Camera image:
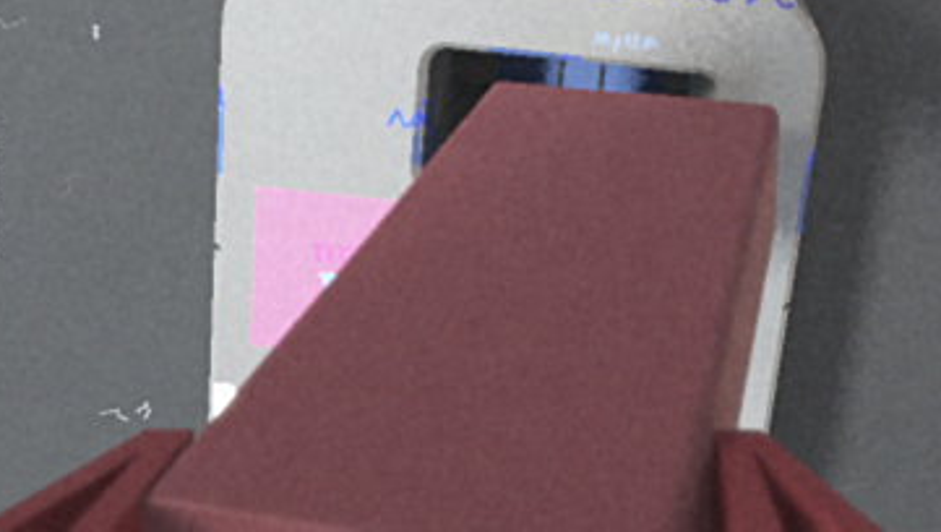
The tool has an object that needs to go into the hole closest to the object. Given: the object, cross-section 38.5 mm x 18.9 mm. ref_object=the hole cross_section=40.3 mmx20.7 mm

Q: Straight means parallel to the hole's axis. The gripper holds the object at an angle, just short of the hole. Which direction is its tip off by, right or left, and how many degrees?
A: Right, 11.7 degrees
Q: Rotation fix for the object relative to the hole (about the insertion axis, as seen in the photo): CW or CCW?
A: CW
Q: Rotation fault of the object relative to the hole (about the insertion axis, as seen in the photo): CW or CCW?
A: CCW
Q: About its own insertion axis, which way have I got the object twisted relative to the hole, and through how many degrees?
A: Counterclockwise, through 6.0 degrees.
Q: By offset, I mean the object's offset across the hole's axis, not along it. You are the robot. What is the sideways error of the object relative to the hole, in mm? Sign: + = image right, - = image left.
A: +9 mm
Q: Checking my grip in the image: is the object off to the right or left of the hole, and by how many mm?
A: Right, 9 mm
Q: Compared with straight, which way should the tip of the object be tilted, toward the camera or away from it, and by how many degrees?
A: Toward the camera, 2.1°
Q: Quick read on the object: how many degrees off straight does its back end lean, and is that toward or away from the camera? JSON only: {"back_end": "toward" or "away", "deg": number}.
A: {"back_end": "toward", "deg": 2.1}
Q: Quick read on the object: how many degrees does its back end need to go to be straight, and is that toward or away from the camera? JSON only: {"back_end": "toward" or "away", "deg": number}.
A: {"back_end": "away", "deg": 2.1}
